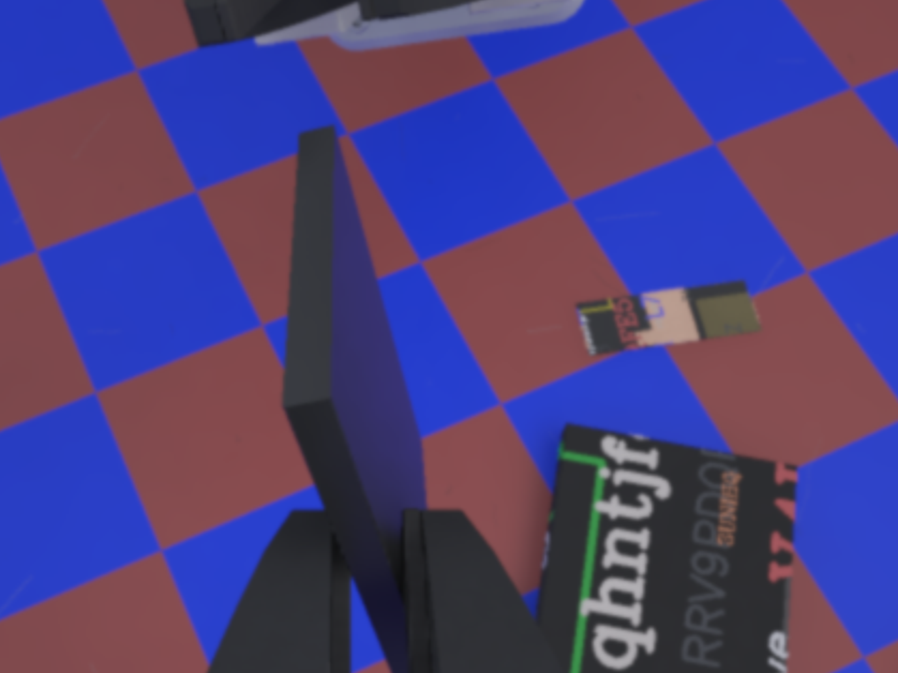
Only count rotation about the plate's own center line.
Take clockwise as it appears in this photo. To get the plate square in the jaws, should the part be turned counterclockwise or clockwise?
clockwise
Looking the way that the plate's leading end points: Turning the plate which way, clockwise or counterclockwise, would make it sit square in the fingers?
clockwise
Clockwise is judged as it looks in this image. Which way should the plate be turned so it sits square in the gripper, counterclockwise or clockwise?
clockwise
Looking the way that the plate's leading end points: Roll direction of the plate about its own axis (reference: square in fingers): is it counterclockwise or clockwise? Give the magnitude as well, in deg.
counterclockwise, 14.4°
